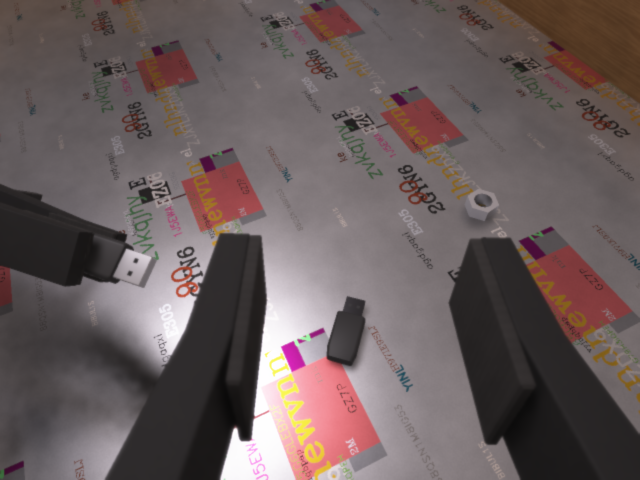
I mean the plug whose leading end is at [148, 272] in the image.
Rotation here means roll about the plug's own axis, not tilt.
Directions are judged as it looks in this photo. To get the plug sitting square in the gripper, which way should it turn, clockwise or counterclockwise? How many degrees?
Counterclockwise, 18°
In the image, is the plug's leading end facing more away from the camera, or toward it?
Toward
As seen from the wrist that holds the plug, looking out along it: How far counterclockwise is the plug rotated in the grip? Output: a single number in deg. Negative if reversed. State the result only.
18
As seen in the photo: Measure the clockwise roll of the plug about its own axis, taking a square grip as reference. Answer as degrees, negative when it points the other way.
18
